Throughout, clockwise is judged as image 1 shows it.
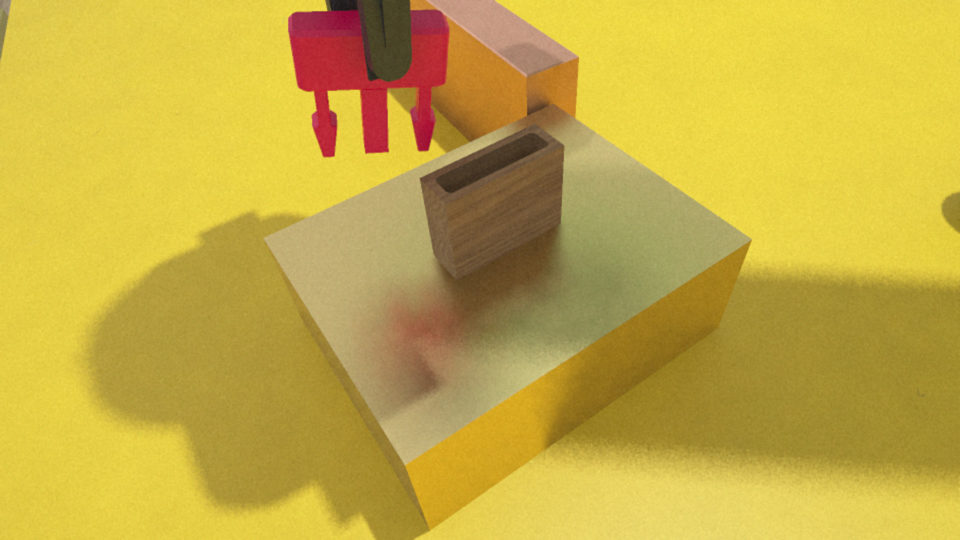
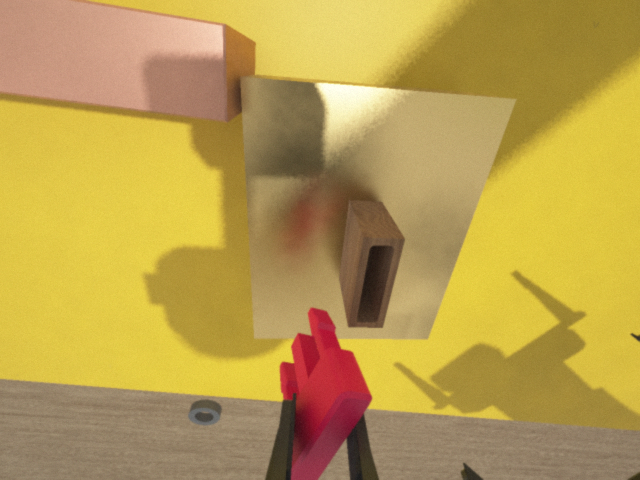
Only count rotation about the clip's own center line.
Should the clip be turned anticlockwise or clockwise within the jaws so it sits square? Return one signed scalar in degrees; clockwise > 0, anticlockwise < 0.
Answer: -22
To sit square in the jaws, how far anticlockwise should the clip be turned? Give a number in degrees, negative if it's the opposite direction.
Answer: 22
